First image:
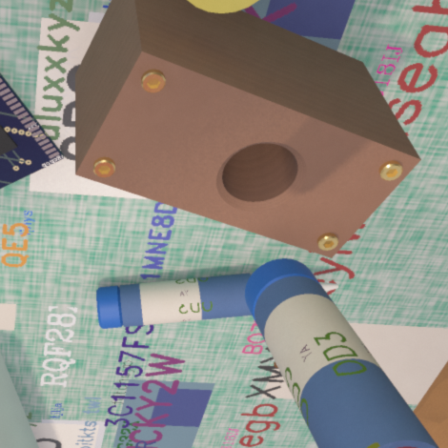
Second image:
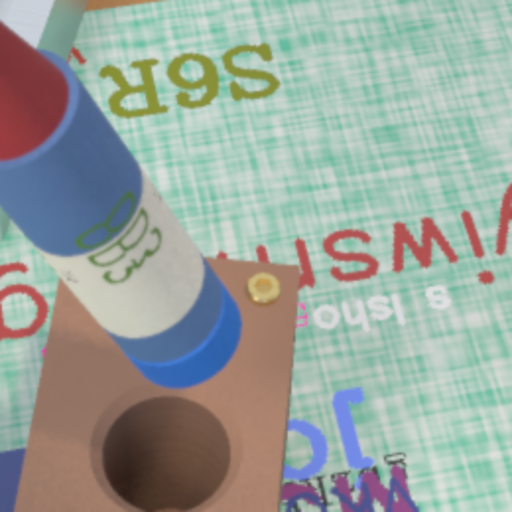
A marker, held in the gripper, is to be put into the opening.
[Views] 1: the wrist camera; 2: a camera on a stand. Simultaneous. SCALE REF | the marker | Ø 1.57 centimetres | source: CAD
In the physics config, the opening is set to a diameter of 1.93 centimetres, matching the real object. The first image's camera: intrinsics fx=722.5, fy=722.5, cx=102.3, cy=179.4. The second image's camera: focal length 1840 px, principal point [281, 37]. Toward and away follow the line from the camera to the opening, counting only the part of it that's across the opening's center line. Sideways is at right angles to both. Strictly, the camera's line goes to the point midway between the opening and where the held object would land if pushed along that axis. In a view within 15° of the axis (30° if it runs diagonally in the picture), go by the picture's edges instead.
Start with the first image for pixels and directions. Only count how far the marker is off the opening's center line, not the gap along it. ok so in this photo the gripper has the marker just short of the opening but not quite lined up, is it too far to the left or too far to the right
too far to the left
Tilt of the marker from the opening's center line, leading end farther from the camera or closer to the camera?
Farther
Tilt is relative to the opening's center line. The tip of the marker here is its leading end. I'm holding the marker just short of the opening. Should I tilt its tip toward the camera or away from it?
Toward the camera.
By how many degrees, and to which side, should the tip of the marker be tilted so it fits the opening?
9° to the right
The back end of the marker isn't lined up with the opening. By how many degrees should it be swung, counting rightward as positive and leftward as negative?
-9°
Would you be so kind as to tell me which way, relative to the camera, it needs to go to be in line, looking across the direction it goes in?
Toward the camera
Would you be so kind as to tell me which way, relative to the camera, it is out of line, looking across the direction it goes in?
Away from the camera
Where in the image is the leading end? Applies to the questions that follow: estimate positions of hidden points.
[278, 288]
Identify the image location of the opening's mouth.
[261, 177]
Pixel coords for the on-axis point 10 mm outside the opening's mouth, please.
[269, 204]
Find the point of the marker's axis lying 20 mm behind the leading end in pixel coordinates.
[309, 338]
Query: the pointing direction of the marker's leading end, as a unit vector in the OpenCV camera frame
[-0.07, -0.35, 0.94]
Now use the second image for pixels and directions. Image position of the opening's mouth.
[166, 448]
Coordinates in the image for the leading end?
[188, 337]
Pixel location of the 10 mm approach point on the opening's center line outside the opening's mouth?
[165, 415]
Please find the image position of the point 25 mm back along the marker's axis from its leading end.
[121, 249]
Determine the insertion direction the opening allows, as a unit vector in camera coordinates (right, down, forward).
[-0.03, 0.64, 0.77]
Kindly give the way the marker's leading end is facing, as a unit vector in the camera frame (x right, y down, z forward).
[0.29, 0.56, 0.78]
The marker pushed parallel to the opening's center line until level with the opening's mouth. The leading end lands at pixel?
[189, 457]
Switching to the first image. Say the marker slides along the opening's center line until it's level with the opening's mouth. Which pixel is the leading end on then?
[249, 186]
